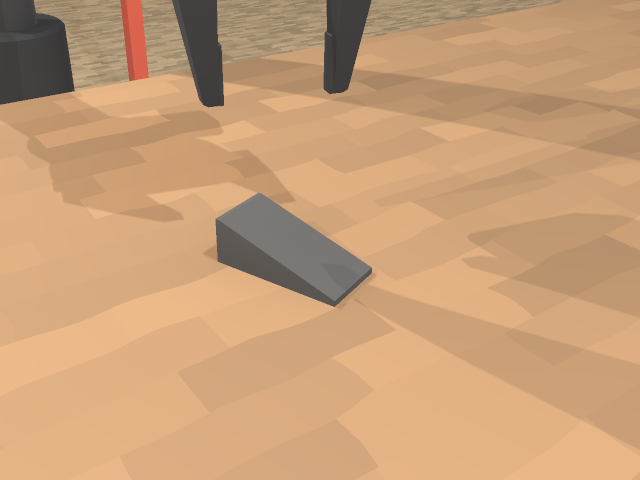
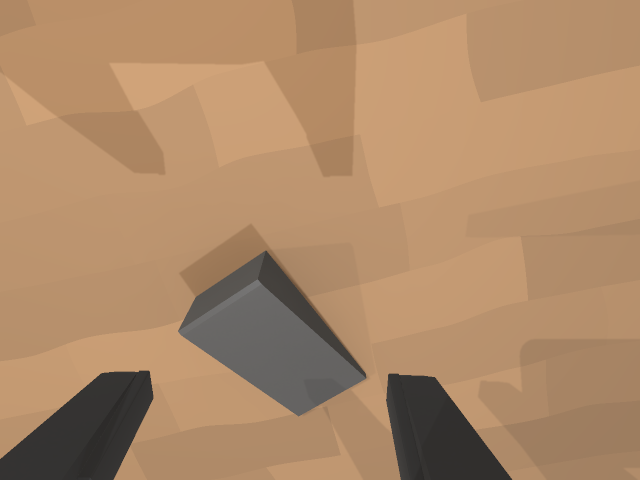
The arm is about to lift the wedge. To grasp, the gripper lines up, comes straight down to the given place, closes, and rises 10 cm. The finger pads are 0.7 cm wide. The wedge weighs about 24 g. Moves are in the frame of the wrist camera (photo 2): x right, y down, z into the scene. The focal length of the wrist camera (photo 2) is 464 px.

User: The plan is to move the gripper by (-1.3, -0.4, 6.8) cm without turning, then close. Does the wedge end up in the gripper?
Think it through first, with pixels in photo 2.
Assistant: Open fingertips: (185, 312) and (323, 314)
Their height above the table: 0.5 cm
Way in: clear.
The fingers overlap it by 1.8 cm from their tips.
Width at the pads: 3.9 cm
Once gripped, the pads press on it about 20° from head-on.
Weight: about 24 g
Center of mass: (268, 333), 0.9 cm horizontally from the middle of where it's gripped
The pads can hold that.
Answer: Yes.
